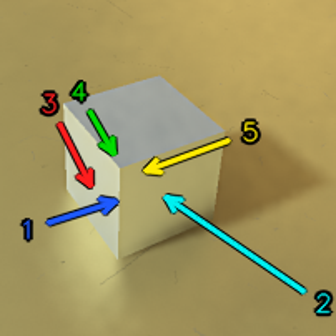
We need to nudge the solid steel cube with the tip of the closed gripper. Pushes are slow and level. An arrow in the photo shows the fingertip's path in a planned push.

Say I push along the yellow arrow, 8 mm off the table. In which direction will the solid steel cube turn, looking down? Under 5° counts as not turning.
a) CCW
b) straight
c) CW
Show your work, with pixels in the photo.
The push goes from (228, 140) to (146, 170).
In the photo, it goes mostly left.
The center of mass is at (139, 162). Projected to the push's height, it's at (138, 189).
The push's line passes above the center of mass.
Pushing left, above the center of mass, turns it counterclockwise.
Answer: a
